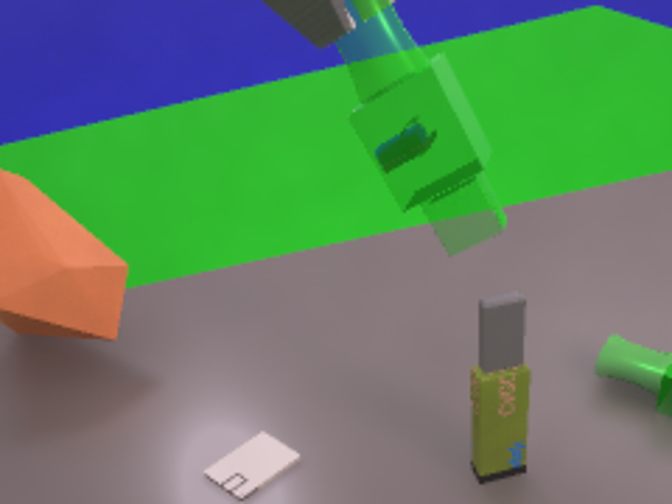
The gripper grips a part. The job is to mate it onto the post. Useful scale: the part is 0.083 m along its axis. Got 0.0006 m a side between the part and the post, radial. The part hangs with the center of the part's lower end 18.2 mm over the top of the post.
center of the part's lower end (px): x=478, y=238
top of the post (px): x=502, y=297
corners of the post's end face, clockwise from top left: x=482, y=299, x=518, y=291, x=522, y=296, x=485, y=304
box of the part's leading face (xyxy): [449, 219, 508, 257]
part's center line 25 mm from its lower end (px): x=440, y=168
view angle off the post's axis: 58°
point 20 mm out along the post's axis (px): x=503, y=242
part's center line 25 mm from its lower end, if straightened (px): x=478, y=162
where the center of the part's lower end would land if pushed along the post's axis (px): x=478, y=287
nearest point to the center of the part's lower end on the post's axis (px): x=503, y=247
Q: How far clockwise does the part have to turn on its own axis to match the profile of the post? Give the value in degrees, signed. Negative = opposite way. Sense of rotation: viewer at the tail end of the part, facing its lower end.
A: -26
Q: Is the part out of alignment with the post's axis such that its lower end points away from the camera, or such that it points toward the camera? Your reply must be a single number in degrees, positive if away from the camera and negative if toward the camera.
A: -10
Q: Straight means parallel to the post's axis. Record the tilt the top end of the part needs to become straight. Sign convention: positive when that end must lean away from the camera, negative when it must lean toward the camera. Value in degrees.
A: -10°
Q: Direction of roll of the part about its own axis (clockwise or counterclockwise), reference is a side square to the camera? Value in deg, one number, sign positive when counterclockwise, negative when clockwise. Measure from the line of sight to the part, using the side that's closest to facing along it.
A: -17
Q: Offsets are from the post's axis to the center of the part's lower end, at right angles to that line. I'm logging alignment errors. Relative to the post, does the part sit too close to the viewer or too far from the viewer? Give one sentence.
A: It sits too far from the viewer.
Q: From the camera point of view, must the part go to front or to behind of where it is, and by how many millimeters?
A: To front, 6 mm
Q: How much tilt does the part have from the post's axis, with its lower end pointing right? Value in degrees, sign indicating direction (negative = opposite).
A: 28
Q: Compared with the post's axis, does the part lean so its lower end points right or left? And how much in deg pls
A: right, 28°
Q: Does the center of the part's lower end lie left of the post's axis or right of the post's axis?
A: left
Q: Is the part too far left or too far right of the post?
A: left
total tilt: 30°
